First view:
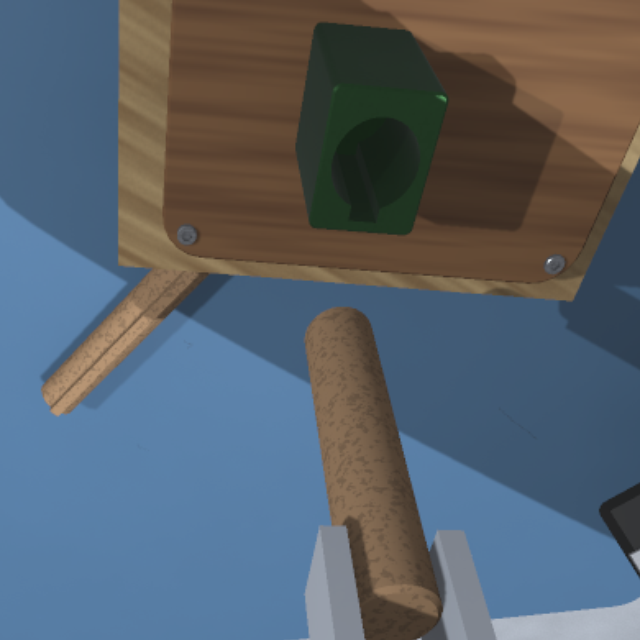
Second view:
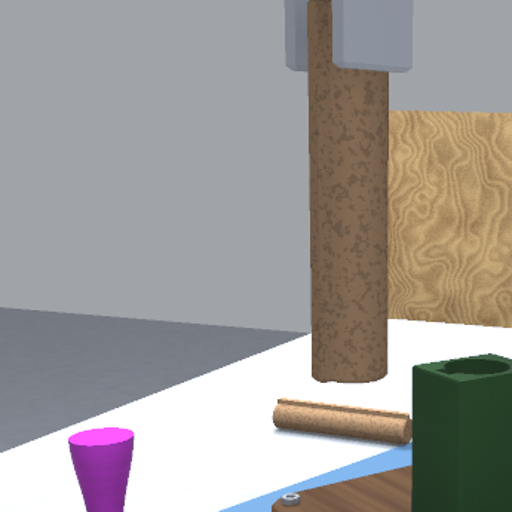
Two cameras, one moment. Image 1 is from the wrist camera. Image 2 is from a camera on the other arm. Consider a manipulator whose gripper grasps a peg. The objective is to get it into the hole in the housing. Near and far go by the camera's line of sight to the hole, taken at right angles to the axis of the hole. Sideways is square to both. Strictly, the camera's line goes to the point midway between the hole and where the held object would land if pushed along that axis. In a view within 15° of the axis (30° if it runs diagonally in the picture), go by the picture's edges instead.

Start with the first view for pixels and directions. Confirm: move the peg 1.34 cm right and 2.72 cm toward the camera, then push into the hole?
Not yet. Turn the peg 2° clockwise, as seen from its back end. Then make that move, and push it straight in.
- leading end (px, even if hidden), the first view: [337, 335]
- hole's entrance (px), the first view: [375, 165]
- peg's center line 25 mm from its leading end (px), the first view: [353, 414]
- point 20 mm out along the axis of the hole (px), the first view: [394, 219]
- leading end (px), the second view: [354, 376]
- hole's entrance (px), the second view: [477, 366]
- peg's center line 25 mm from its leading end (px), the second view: [354, 249]
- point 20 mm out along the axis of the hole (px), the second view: [478, 275]
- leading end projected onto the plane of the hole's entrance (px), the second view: [354, 386]
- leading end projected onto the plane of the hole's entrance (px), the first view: [336, 329]
